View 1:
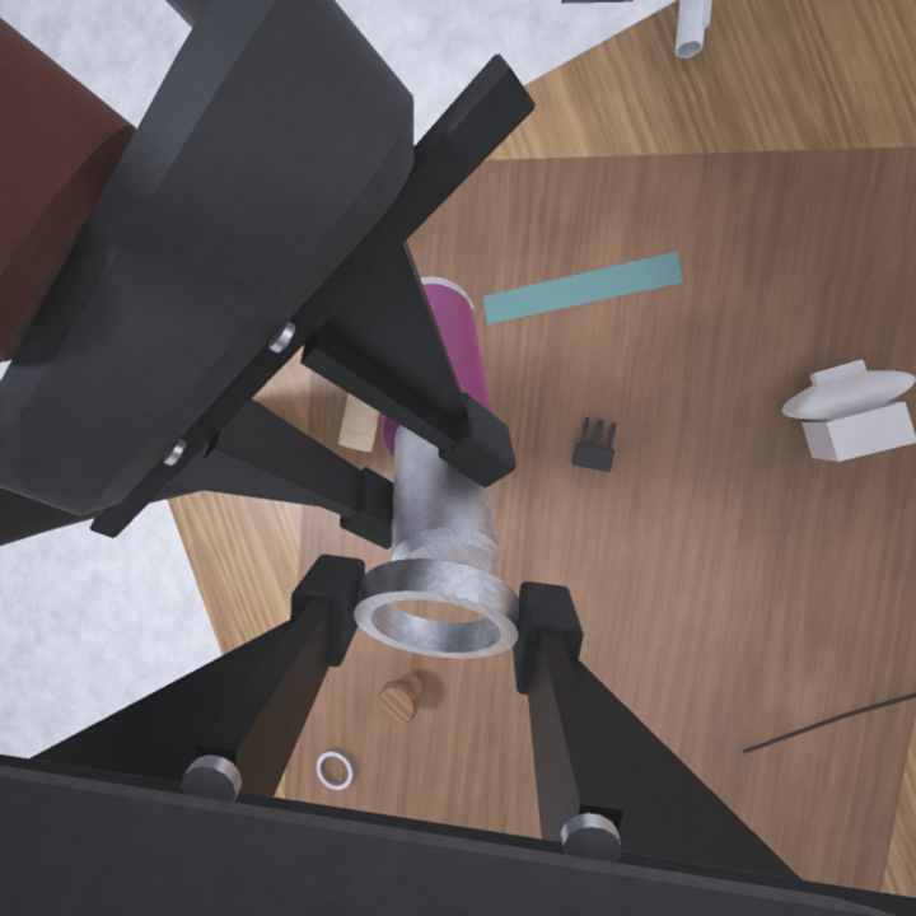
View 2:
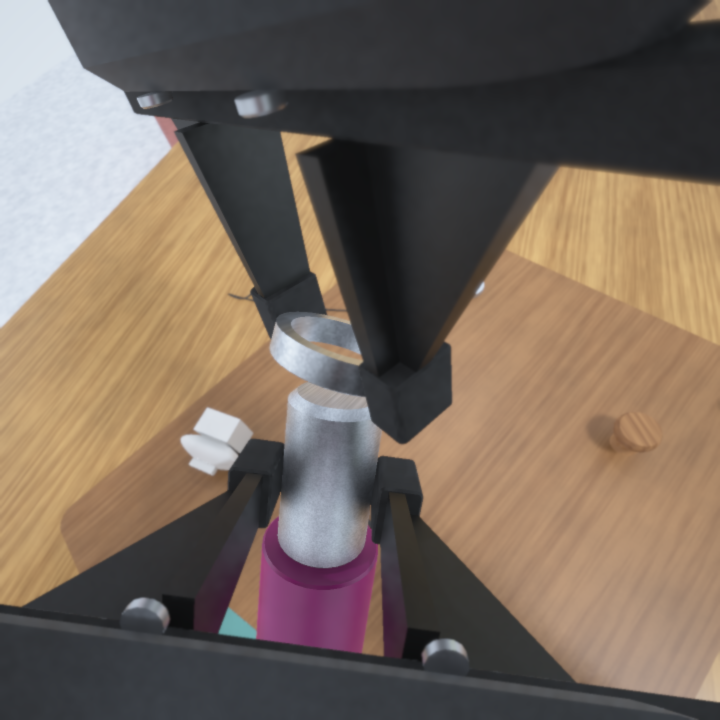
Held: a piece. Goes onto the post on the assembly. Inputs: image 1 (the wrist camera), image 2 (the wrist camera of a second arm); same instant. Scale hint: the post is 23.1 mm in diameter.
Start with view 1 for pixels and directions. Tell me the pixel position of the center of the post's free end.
[446, 568]

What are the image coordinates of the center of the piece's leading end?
[439, 597]

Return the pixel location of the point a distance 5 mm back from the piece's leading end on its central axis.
[436, 621]

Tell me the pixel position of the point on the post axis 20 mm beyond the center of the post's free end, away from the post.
[452, 662]

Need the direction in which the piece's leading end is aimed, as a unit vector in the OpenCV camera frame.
[0.12, -0.76, 0.64]

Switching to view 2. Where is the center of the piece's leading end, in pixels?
[338, 363]

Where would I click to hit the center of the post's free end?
[337, 392]

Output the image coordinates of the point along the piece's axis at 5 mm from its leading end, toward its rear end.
[344, 343]

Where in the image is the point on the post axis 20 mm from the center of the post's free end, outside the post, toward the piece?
[347, 309]

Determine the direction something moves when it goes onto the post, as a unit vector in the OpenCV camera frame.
[-0.11, 0.95, 0.27]

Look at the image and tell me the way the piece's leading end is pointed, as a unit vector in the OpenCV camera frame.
[-0.29, 0.90, 0.33]

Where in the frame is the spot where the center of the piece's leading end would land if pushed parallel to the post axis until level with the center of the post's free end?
[334, 397]

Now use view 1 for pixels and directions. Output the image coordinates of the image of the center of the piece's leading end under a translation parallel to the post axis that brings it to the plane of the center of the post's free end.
[437, 561]

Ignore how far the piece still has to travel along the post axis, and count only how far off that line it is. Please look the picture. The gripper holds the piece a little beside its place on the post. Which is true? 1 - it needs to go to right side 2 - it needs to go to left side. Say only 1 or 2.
1

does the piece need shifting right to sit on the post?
yes

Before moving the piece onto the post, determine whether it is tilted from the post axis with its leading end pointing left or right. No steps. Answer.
Right

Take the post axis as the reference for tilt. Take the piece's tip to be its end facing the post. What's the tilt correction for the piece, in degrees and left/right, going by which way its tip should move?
10° left

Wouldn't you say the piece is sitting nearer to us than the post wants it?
Yes

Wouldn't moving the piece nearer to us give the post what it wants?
No

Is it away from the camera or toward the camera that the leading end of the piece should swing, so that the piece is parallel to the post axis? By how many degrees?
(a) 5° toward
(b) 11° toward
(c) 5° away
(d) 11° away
c

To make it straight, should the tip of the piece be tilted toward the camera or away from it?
The tip should be tilted 5° away from the camera.

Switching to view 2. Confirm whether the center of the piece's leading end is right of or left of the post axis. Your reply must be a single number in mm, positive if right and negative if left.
-0.7
